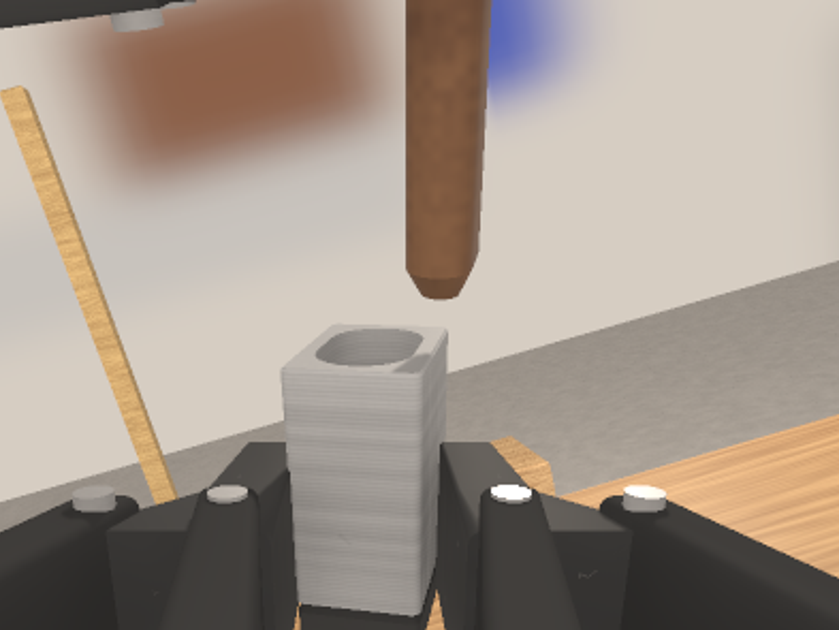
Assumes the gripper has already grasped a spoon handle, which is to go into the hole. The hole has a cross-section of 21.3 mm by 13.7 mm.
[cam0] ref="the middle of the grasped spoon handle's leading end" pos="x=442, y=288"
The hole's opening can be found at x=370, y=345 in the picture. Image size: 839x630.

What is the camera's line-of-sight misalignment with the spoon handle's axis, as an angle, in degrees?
71°
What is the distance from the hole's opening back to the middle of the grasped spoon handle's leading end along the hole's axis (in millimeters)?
7 mm
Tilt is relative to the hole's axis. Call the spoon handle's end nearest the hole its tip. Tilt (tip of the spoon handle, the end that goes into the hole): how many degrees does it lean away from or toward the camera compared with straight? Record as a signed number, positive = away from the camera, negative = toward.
8°
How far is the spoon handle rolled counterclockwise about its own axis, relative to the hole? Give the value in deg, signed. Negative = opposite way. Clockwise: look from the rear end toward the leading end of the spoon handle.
0
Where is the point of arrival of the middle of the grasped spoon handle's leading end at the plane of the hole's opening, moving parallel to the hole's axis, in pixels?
x=441, y=336
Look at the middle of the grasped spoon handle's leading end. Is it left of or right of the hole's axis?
right
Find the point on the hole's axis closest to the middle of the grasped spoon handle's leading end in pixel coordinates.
x=369, y=296
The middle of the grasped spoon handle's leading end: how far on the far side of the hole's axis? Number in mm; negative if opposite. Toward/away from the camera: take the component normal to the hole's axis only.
5
